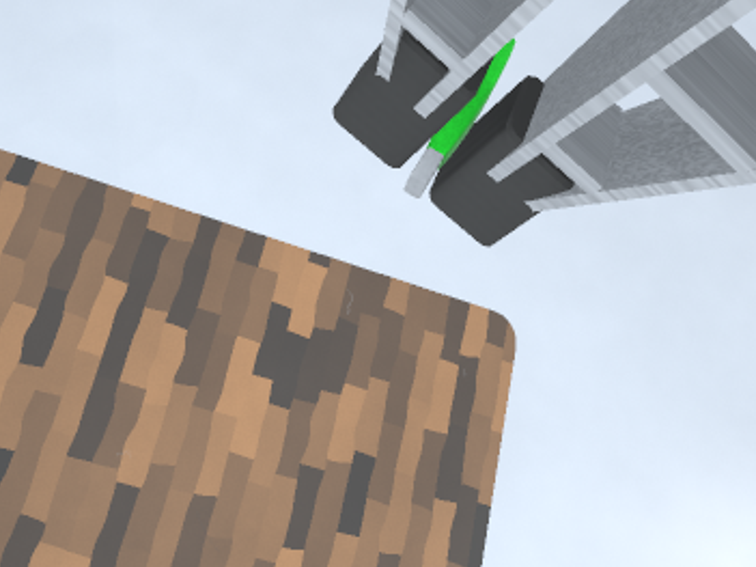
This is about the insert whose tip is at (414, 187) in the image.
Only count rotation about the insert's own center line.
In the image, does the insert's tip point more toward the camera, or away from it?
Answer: Toward

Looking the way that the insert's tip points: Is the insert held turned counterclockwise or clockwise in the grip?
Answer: Clockwise
